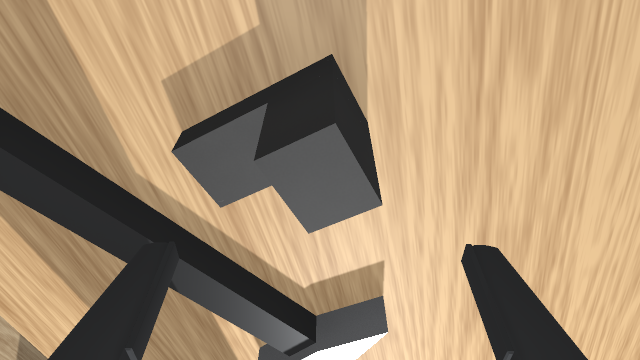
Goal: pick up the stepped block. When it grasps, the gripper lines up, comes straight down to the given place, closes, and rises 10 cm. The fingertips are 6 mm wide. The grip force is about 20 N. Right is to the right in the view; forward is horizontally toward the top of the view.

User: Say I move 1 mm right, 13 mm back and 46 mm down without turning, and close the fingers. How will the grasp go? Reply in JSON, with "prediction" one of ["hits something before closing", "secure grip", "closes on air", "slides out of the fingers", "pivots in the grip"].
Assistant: {"prediction": "secure grip"}
